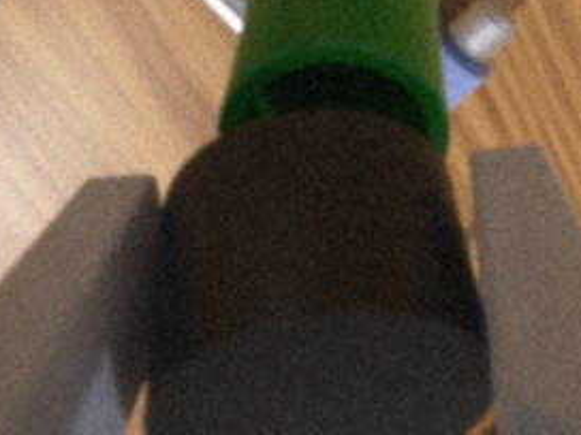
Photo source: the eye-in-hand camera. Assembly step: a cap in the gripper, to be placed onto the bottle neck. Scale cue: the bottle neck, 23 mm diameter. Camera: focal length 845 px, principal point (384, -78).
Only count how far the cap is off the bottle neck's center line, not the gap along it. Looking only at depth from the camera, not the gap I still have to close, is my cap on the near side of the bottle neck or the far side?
It's on the far side.

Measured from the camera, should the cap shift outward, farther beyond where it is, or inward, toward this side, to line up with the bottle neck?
Inward
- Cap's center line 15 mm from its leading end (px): (323, 370)
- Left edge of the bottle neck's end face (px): (221, 134)
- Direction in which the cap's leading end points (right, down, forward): [-0.14, -0.57, 0.81]

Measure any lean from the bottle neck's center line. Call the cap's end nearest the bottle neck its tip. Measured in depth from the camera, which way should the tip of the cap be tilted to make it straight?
Away from the camera
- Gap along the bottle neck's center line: 7.2 mm
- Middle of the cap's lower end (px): (310, 206)
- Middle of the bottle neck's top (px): (334, 140)
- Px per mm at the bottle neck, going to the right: 10.2
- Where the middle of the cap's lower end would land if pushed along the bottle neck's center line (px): (315, 152)
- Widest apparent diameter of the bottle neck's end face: 225 px
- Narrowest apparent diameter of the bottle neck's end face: 175 px
